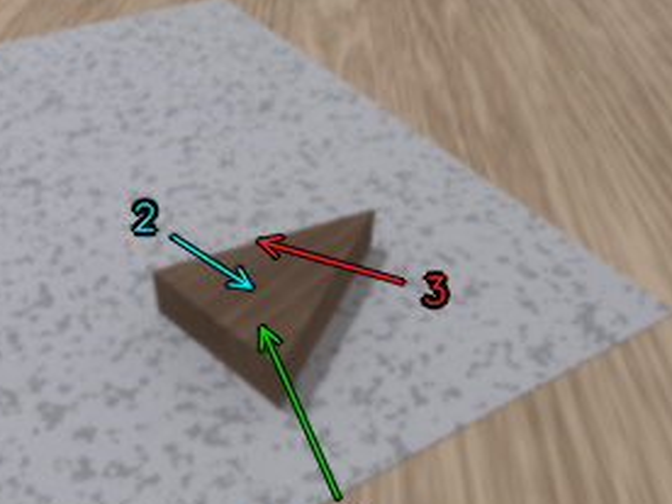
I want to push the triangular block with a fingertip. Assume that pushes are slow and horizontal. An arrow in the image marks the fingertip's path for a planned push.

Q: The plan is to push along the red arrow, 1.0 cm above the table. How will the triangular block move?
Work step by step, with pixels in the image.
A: The push goes from (402, 281) to (260, 241).
In the image, it goes mostly left.
The center of mass is at (272, 296).
The push's line passes above the center of mass.
Pushing left, above the center of mass, turns it counterclockwise.
Answer: It slides, and turns counterclockwise by about 60° (seen from above).
